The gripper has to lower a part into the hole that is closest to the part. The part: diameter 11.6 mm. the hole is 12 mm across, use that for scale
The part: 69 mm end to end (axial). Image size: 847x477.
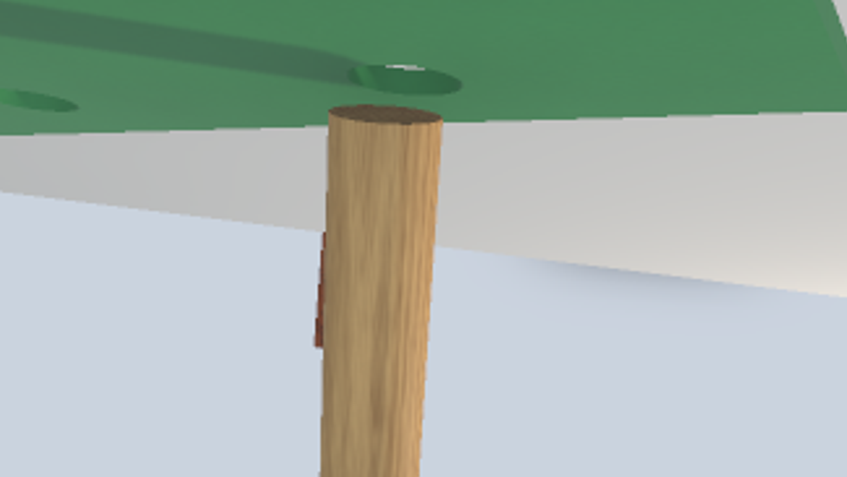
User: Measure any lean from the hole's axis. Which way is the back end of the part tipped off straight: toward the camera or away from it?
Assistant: The back end is tipped away from the camera.
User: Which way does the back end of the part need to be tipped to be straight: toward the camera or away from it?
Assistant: The back end needs to be tipped toward the camera.
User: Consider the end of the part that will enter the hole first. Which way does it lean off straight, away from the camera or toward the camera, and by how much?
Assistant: Toward the camera, 21°
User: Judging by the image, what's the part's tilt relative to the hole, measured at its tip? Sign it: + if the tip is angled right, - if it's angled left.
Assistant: -2°
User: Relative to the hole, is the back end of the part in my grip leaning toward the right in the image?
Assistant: Yes
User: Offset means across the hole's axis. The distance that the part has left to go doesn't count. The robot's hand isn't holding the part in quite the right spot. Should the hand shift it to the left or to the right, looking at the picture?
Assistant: It should shift it to the right.
